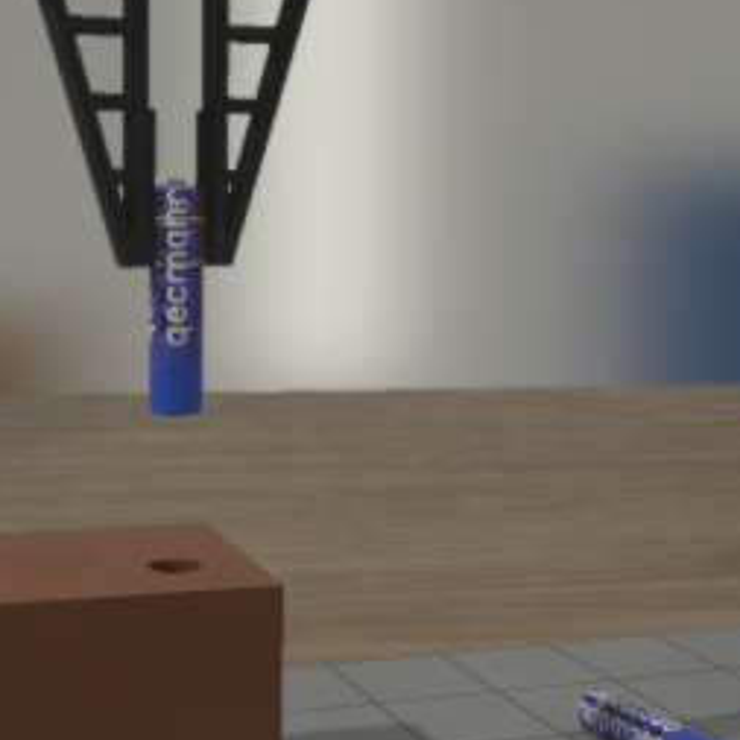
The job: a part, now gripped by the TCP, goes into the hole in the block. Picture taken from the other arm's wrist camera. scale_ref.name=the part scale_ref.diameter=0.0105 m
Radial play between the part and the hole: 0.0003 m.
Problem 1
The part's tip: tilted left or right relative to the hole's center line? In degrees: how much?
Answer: 0.0°

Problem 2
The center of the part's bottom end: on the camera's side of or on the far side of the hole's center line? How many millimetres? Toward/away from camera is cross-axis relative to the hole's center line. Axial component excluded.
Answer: Can't tell exactly from this view: somewhere between 6.0 mm to the camera's side and 4.0 mm to the far side. A closer look or another angle would help.

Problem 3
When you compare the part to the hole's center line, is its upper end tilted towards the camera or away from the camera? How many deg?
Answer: 0.0°

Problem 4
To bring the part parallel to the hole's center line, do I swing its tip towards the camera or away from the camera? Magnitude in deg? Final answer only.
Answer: 0.0°
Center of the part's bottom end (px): [175, 412]
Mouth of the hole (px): [175, 566]
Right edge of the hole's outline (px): [203, 566]
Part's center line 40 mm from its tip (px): [176, 207]
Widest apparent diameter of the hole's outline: 56 px
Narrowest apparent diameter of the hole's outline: 14 px
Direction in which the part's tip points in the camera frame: [0.00, 1.00, 0.04]
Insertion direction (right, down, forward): [0.00, 1.00, 0.04]

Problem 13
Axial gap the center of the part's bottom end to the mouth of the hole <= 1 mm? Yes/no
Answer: No
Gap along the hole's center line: 30.0 mm
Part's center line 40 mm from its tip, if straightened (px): [176, 207]
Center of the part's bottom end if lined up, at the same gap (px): [175, 412]
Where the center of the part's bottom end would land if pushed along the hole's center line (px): [175, 565]
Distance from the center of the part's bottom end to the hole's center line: 0.2 mm
